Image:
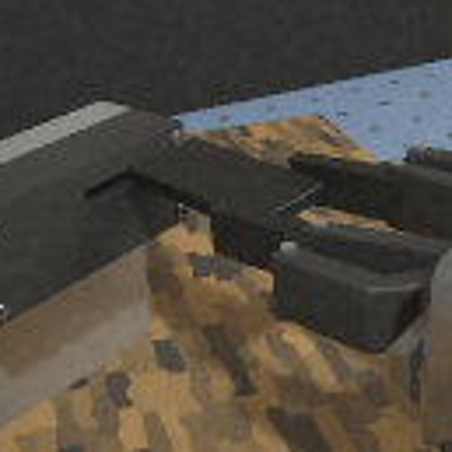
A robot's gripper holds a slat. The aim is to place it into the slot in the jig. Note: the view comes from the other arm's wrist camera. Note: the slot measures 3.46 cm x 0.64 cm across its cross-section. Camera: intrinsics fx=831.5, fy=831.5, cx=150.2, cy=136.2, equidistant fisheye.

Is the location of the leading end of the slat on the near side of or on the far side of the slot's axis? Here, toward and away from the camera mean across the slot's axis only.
Far side

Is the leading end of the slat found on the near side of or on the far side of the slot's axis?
Far side

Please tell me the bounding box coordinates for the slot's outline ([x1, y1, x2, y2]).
[84, 158, 151, 207]

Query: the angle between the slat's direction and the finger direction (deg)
7°

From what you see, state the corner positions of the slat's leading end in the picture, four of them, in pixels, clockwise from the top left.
(125, 166), (194, 136), (196, 150), (127, 180)

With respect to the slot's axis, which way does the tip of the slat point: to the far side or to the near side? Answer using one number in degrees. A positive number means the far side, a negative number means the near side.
6

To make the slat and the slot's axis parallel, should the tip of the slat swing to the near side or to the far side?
Near side

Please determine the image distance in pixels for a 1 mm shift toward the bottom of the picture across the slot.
2.7

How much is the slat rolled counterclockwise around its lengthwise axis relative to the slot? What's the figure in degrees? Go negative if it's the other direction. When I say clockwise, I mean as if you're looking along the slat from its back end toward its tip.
2

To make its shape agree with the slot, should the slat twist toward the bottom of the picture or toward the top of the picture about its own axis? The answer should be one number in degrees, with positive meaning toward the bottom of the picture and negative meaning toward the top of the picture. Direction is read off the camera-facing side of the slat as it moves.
-2

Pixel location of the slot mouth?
(119, 182)

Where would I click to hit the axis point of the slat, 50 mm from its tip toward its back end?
(261, 196)

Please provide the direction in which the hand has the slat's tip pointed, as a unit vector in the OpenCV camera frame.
[-0.64, -0.23, 0.73]

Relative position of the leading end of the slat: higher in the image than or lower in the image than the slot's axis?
Higher

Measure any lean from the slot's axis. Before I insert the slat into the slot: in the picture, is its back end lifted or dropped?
Dropped

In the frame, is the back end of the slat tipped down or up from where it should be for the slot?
down

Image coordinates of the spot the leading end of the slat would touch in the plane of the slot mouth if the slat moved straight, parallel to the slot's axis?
(144, 153)

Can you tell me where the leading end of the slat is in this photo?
(162, 158)

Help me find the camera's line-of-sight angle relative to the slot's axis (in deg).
48°
